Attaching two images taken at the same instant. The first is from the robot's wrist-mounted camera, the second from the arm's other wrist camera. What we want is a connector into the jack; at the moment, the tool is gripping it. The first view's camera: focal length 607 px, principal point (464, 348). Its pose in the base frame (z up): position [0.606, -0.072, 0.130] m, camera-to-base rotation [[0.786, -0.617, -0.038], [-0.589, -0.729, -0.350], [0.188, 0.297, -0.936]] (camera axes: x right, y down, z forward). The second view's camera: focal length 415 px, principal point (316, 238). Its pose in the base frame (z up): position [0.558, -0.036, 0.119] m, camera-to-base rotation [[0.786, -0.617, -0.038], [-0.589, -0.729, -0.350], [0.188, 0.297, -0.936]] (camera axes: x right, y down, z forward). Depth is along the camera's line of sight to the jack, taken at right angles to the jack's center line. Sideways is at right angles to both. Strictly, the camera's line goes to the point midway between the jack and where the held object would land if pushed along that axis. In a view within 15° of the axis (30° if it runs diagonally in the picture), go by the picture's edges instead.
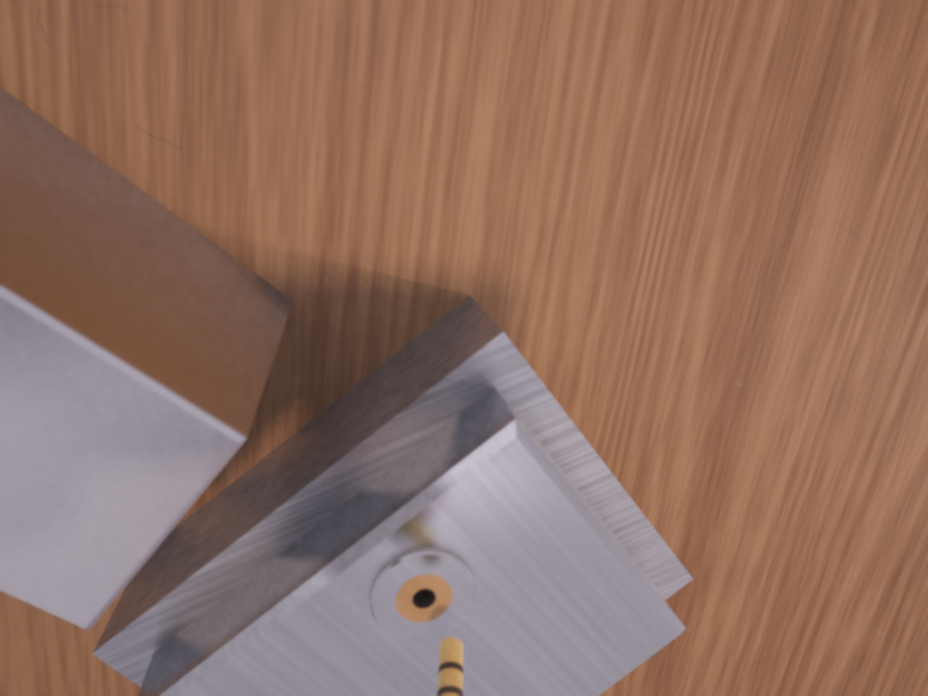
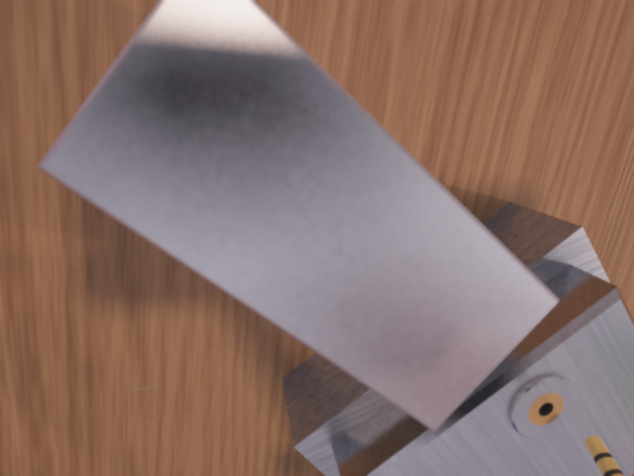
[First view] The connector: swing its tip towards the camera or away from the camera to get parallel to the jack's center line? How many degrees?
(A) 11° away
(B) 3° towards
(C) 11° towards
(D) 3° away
A
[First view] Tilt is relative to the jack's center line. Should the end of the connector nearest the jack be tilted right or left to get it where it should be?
left
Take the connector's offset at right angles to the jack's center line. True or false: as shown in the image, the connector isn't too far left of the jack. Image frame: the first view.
True
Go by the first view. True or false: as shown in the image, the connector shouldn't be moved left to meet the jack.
False
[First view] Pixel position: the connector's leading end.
(451, 642)
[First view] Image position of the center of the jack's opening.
(424, 598)
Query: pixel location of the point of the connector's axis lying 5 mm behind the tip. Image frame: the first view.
(450, 674)
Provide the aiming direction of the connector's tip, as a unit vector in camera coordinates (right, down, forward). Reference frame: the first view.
[0.01, -0.50, 0.87]
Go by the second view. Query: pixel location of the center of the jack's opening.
(545, 409)
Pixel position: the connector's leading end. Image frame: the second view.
(591, 439)
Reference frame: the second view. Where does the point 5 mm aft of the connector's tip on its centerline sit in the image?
(604, 461)
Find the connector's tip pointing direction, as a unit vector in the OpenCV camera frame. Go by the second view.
[0.01, -0.50, 0.87]
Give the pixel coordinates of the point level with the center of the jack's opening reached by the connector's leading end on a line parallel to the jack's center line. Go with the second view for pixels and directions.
(556, 406)
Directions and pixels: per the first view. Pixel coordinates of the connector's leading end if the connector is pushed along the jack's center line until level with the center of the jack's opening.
(440, 594)
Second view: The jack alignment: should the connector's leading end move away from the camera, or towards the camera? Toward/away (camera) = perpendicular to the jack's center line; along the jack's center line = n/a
Towards
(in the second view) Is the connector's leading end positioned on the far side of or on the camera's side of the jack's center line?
Far side
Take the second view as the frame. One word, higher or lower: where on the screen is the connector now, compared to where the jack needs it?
higher
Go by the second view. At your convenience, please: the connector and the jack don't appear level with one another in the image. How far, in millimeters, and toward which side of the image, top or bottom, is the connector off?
Toward the top, 2.2 mm
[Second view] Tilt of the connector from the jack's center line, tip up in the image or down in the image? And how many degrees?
Up, 17°
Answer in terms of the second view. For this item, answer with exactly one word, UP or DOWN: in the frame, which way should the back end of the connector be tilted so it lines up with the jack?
UP
